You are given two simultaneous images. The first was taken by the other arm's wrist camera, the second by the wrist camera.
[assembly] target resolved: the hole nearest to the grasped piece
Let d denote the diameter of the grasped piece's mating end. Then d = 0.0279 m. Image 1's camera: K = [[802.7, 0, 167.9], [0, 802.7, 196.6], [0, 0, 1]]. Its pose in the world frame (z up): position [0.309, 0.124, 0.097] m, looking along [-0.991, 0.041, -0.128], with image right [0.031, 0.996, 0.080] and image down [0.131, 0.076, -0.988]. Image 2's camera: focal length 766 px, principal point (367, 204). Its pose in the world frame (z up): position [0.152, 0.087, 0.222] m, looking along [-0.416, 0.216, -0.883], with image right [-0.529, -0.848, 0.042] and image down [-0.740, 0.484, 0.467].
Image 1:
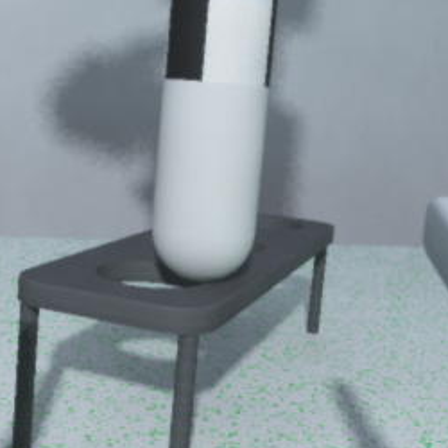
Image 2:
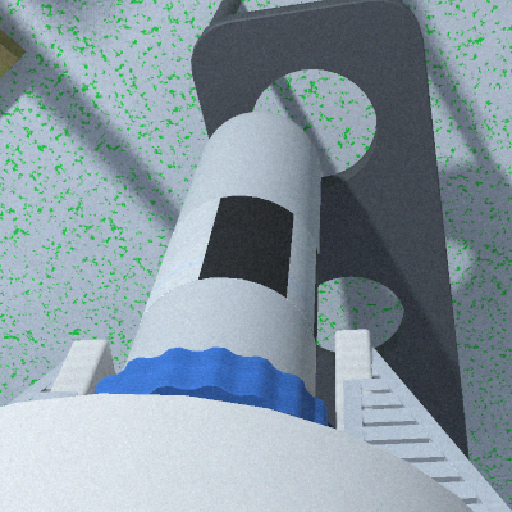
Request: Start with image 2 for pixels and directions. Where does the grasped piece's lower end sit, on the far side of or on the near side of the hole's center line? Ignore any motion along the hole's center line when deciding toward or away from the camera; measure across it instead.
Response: Far side
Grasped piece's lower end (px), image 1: (198, 278)
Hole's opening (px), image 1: (152, 273)
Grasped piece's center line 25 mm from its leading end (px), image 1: (206, 187)
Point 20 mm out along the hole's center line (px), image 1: (158, 201)
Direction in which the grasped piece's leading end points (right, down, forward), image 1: [-0.08, 0.99, 0.13]
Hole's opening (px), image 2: (314, 131)
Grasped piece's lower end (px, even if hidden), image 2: (265, 148)
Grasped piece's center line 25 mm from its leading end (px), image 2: (256, 194)
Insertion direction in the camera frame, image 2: [-0.04, -0.47, 0.88]
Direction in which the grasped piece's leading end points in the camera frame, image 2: [-0.04, -0.47, 0.88]
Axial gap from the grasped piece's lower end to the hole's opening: 0 mm
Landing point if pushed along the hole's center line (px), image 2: (265, 147)
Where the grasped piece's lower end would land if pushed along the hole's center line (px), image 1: (198, 279)
